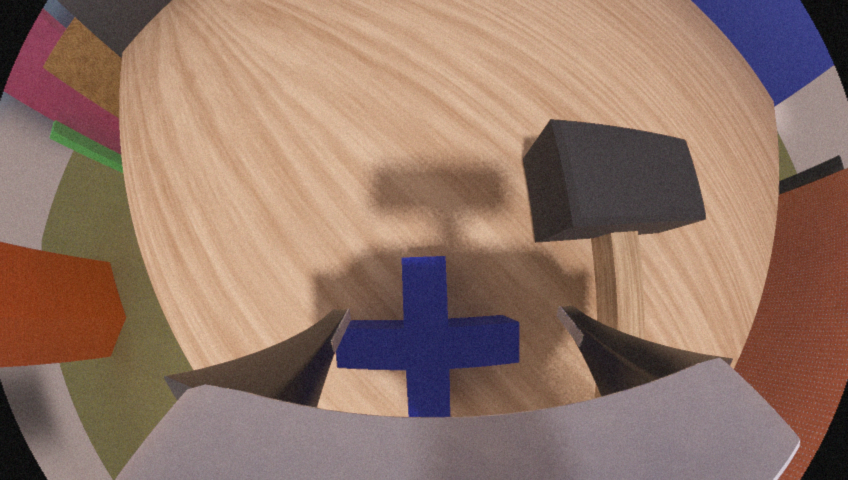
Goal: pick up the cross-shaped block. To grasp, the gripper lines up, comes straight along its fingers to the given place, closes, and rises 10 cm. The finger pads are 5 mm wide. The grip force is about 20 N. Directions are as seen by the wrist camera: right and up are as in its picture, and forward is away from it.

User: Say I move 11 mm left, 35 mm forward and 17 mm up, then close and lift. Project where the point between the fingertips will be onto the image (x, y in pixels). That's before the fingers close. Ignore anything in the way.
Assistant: (426, 263)

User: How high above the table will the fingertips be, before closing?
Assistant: 15 mm

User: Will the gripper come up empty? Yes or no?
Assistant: No

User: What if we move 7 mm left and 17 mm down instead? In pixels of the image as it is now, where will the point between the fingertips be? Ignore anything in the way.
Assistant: (438, 357)

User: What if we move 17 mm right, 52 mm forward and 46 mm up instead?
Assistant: (475, 208)
